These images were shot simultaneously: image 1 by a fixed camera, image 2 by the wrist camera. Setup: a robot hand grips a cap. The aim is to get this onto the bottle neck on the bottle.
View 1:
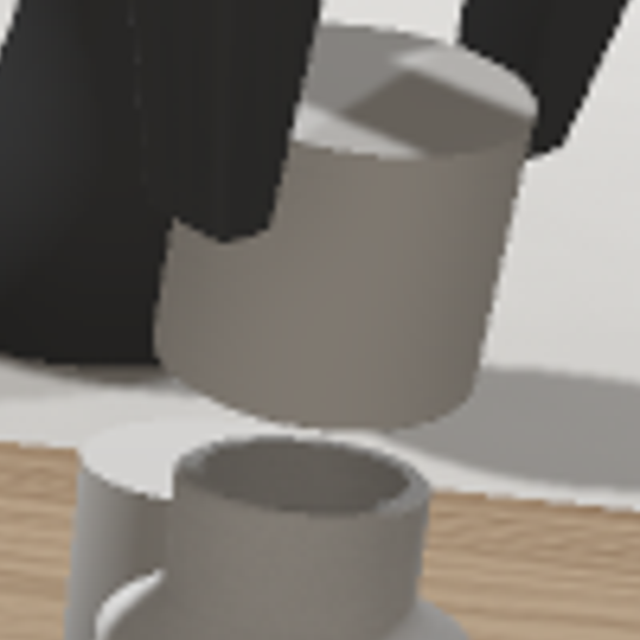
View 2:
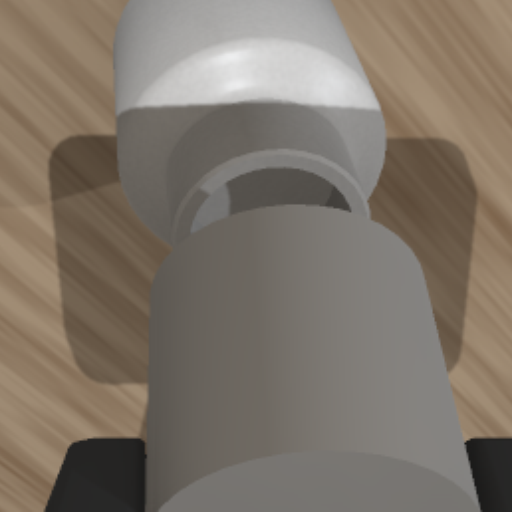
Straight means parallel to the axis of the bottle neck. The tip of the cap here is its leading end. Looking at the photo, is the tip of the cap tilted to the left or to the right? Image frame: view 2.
To the right.
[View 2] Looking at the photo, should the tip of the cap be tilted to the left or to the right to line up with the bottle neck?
To the left.
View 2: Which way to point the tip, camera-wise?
Away from the camera.
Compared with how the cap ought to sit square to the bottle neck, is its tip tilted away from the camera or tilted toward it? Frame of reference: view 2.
Toward it
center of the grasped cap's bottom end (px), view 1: (313, 358)
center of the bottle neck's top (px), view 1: (303, 474)
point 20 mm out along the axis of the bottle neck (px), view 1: (327, 267)
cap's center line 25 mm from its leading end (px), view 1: (362, 108)
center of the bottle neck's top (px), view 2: (272, 235)
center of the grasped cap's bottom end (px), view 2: (286, 299)
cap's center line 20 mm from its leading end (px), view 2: (305, 472)
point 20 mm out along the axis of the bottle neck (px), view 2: (302, 361)
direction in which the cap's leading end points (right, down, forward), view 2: [-0.01, -0.60, 0.80]
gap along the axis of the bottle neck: 1.12 cm
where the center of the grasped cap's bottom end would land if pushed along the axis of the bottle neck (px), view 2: (270, 233)
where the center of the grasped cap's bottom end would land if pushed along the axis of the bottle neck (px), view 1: (299, 473)
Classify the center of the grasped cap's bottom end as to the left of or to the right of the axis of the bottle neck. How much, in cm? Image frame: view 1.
left, 0.03 cm
